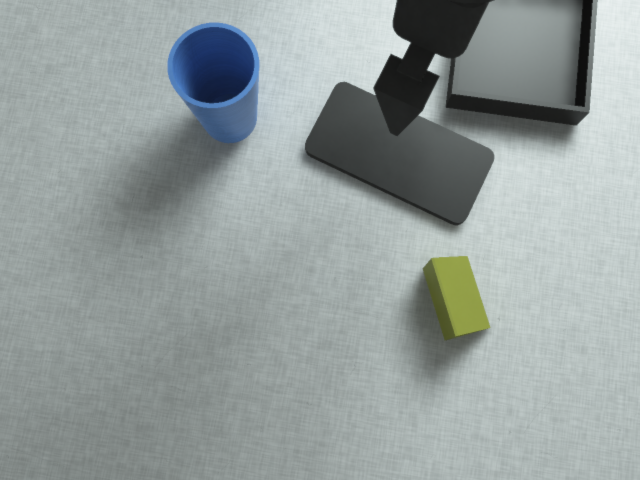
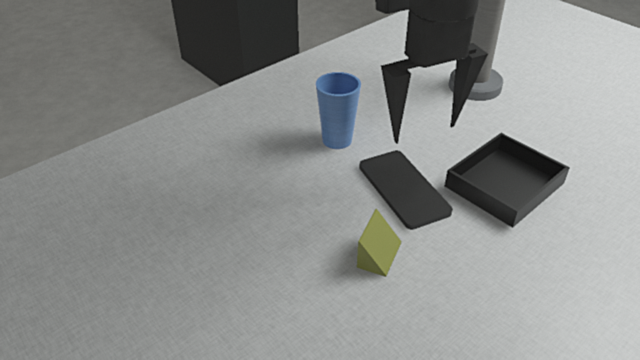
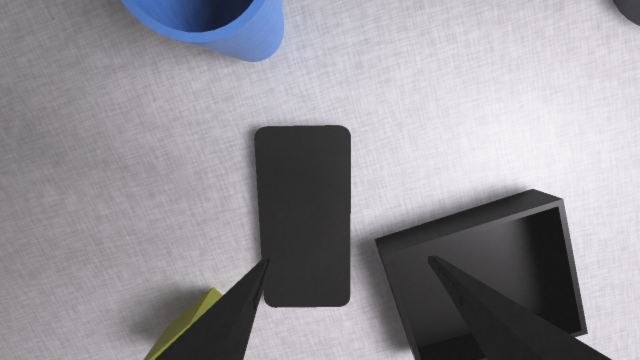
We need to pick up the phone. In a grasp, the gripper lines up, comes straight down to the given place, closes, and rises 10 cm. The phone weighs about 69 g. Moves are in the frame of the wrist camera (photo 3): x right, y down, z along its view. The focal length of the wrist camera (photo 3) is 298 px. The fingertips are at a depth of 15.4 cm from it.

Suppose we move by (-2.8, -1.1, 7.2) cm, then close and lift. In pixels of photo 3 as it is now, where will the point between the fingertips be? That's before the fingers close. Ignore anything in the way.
(303, 220)

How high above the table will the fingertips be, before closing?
0.9 cm

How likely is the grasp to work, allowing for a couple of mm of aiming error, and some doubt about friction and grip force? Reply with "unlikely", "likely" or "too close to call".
too close to call
